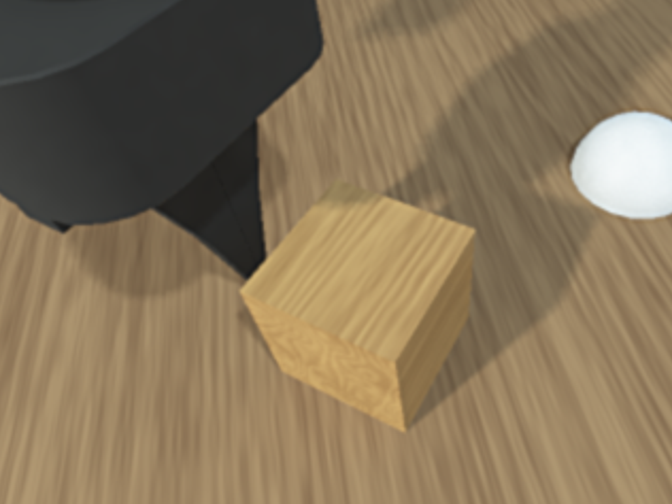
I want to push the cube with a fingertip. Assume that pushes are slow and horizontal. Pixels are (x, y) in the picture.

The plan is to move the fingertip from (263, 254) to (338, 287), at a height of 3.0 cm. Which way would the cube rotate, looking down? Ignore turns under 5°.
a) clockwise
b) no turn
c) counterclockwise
b
